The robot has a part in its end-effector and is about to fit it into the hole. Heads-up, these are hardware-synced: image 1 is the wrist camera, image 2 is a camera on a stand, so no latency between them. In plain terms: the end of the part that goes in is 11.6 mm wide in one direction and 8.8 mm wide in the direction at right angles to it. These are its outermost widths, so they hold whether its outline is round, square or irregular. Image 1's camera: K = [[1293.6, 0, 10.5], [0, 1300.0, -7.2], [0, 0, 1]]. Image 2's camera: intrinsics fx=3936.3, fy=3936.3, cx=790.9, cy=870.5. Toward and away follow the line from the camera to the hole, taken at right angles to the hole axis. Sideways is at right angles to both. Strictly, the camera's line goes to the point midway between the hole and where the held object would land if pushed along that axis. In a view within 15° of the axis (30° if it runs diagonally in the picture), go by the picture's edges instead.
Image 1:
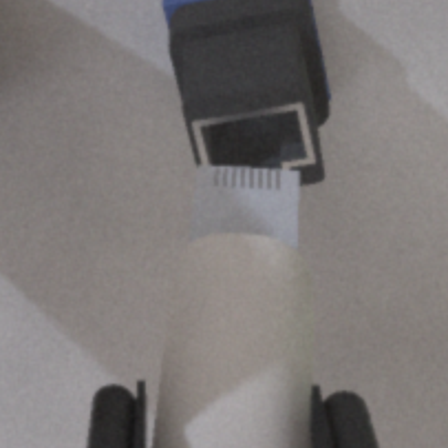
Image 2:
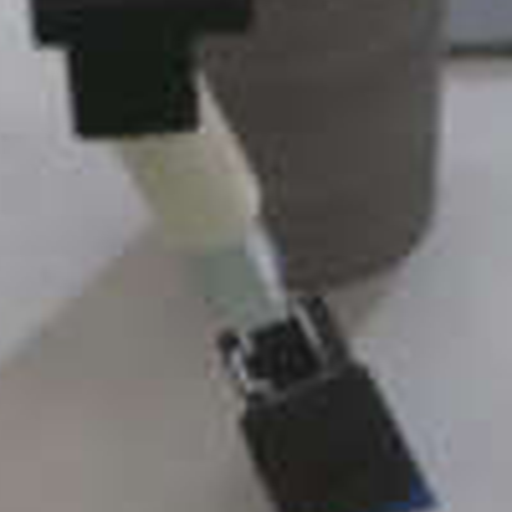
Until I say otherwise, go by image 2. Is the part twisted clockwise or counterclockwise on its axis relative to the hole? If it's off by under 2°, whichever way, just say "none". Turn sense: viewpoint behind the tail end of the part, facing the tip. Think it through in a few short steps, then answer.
Across its tip, its midline runs from (225, 308) to (291, 286)
Matched to the hole, that would run from (227, 313) to (289, 281)
So it's rolled about 12° clockwise
Final answer: clockwise

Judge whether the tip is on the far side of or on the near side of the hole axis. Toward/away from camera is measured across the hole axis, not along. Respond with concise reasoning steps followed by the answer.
Image 2: tip at (258, 297), hole at (285, 352)
Image 1: tip at (247, 189), hole at (253, 142)
Let g be the gap along the axis, d the offset away from image 2's camera, and s the offset to the right in image 2
s ≈ -0.4 mm
In image 2 it looks 7.5 mm out along the axis: 0.71 g + 0.71 d = 7.5
In image 1 it looks -1.1 mm across the axis (right is positive): -0.99 d - 0.12 s = -1.1
Solving: g = 9.4 mm, d = 1.2 mm
Final answer: far side

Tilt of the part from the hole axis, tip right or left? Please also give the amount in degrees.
right, 4°

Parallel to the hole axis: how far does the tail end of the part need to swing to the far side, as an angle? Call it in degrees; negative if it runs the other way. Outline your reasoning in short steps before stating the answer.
If it were straight, the part would be seen about 46° from end-on
It's seen about 51° from end-on
Its tail end leans 51 - 46 = 5° to the far side, so its tip points to the near side
Final answer: -5
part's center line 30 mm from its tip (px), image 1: (236, 379)
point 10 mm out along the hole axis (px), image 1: (256, 187)
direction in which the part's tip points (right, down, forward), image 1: [0.19, -0.49, 0.85]
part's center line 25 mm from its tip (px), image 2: (180, 154)
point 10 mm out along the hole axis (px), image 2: (262, 299)
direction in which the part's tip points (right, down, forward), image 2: [0.27, 0.58, 0.77]
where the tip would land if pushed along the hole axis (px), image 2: (280, 347)
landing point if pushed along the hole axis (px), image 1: (245, 146)
